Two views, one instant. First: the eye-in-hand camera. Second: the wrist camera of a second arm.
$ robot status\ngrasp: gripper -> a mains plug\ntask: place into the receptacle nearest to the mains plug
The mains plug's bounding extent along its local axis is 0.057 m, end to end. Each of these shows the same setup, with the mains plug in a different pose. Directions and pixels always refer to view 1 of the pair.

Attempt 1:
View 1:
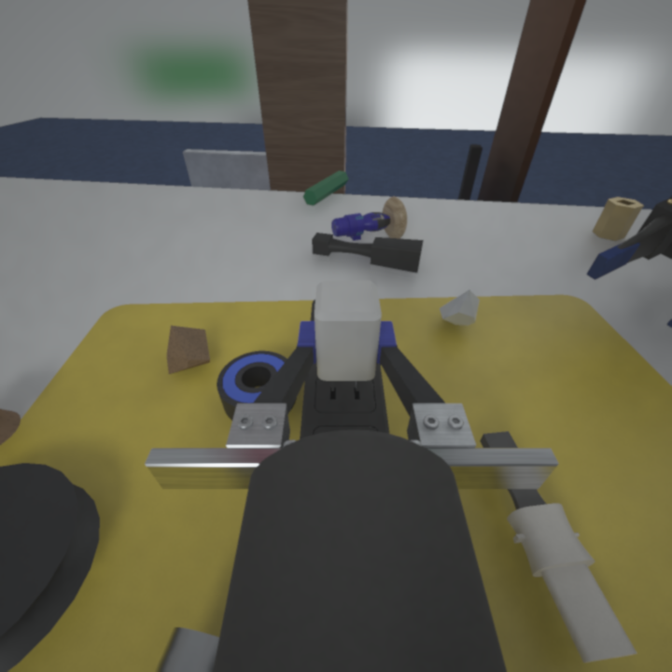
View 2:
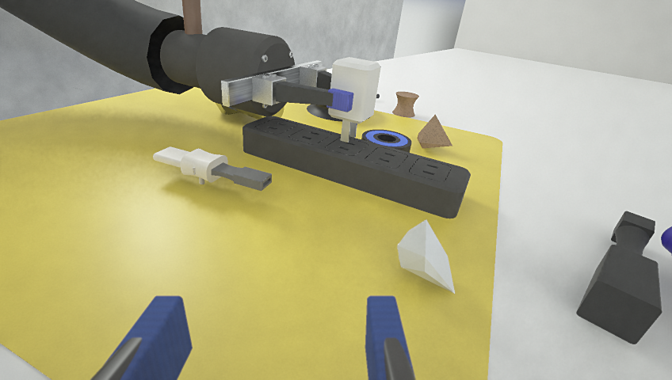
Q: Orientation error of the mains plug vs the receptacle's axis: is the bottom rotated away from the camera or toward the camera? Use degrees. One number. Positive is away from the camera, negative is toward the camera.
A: 0
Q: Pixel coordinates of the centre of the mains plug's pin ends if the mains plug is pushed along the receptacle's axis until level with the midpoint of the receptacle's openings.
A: (344, 393)
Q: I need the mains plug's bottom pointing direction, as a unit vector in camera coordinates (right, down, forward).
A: [0.00, 0.75, 0.66]
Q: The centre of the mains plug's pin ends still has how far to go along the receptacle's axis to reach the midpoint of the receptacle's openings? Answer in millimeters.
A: 5.4 mm

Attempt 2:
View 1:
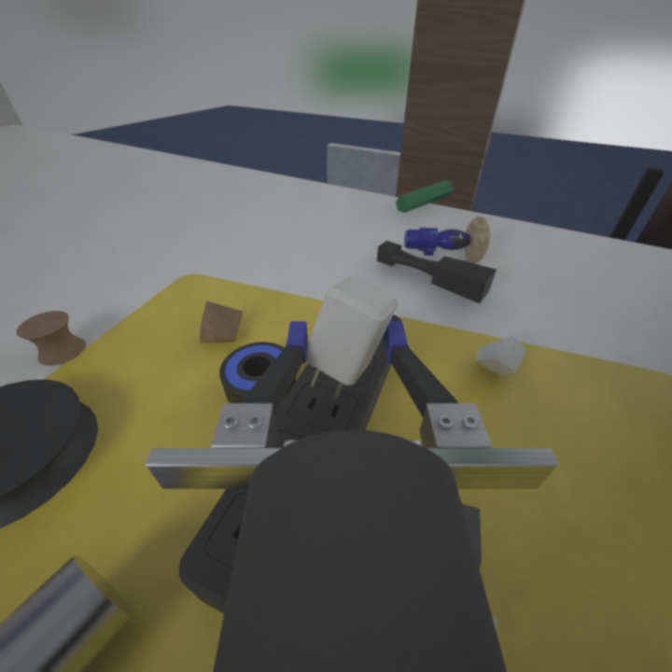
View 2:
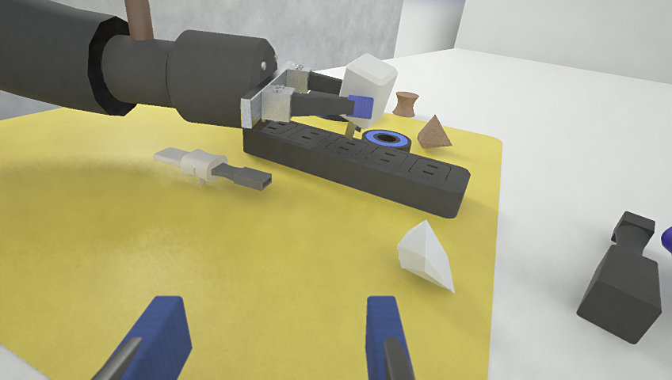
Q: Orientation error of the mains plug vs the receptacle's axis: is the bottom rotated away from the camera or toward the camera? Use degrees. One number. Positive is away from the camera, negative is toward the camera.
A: -7
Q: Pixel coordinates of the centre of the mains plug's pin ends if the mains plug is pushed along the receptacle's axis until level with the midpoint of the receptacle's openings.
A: (325, 402)
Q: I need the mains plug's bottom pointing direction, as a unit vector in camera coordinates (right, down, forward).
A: [-0.32, 0.80, 0.51]
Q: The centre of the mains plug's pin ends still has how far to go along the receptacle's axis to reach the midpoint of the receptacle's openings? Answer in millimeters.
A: 10.2 mm
